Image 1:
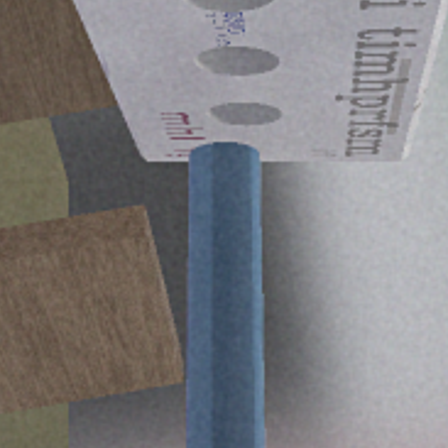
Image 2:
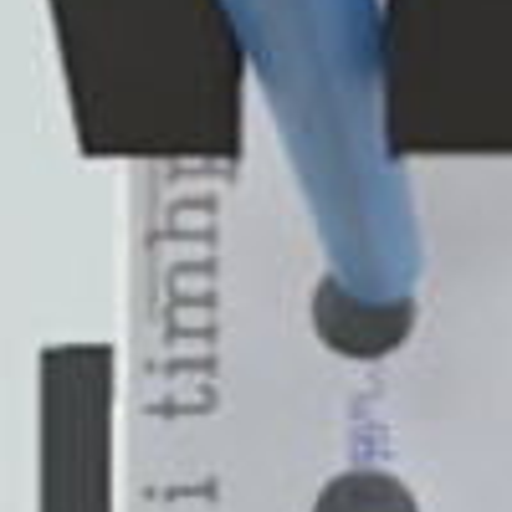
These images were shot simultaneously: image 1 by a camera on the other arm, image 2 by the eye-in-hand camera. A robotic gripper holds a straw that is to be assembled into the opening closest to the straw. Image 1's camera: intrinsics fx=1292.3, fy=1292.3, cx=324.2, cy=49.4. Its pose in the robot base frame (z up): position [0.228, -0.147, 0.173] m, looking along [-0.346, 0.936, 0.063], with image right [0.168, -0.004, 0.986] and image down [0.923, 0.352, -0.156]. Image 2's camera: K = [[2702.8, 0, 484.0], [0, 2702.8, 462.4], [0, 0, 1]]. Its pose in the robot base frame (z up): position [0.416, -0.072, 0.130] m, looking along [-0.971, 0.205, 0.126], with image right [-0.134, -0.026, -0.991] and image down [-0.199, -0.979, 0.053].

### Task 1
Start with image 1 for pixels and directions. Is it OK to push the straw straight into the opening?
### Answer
Not yet. Swing the straw's back end 8 degrees farther from the camera, pivoting on its tip. Shift the straw 1 mm right and 2 mm closer to the camera. Then guide it straight in.
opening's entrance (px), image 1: (237, 61)
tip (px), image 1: (224, 156)
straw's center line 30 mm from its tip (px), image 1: (225, 423)
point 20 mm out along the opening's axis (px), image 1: (234, 230)
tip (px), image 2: (376, 260)
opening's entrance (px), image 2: (363, 308)
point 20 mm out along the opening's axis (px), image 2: (360, 248)
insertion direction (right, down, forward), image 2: [-0.03, 0.21, 0.98]
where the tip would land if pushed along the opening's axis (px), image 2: (377, 293)
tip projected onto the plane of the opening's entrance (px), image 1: (226, 65)
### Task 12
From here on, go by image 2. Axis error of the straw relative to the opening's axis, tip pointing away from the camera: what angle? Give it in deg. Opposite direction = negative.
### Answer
7
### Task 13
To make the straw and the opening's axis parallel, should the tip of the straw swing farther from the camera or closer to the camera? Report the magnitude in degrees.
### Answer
closer, 7 degrees
